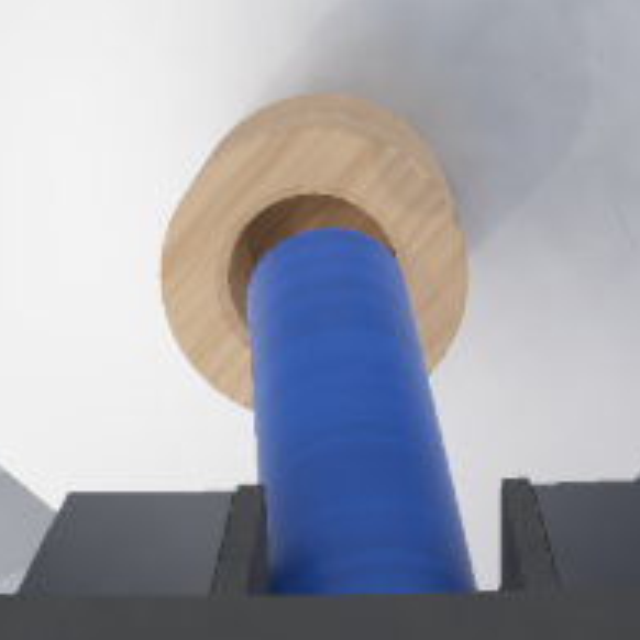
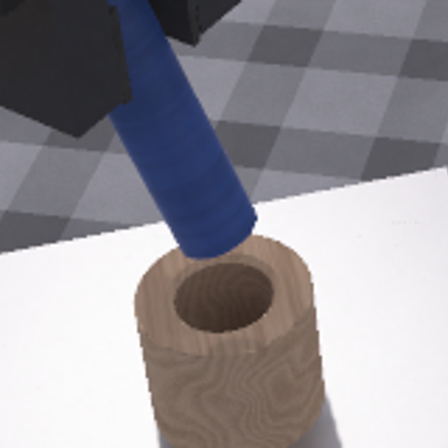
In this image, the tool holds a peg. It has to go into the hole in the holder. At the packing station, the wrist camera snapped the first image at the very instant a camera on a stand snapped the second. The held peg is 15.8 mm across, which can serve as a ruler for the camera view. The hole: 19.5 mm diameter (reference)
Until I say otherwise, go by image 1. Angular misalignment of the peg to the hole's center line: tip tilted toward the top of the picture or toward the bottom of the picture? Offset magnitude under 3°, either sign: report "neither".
Up
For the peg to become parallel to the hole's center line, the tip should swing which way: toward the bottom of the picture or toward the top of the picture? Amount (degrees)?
17° down
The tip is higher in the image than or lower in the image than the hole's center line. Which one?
Higher
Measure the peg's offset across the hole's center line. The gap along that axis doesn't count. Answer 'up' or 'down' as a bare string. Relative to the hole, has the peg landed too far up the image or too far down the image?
up
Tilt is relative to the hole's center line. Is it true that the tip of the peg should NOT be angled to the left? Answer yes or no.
yes
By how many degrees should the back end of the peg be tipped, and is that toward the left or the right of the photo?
6°, toward the left.
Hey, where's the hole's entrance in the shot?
(313, 280)
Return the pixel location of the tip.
(327, 298)
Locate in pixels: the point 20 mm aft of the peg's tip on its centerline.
(345, 421)
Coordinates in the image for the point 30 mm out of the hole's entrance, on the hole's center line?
(300, 364)
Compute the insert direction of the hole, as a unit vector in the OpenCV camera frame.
[0.08, -0.24, 0.97]
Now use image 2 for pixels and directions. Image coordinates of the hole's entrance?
(223, 292)
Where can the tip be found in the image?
(218, 231)
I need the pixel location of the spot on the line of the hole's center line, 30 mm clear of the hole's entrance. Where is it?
(205, 175)
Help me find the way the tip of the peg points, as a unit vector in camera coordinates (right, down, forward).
[0.33, 0.80, 0.50]
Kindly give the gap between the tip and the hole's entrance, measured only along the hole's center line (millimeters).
19.4
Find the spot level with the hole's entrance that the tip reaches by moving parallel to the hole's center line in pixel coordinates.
(229, 305)
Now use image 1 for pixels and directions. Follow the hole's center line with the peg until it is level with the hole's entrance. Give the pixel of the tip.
(332, 251)
